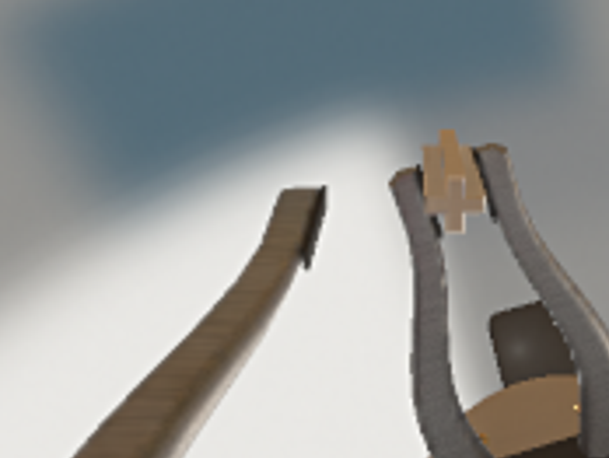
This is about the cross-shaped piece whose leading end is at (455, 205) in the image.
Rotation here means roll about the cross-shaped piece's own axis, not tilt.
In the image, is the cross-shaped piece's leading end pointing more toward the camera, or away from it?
toward

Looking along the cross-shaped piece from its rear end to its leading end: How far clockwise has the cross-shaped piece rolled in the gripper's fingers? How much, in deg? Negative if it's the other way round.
-18
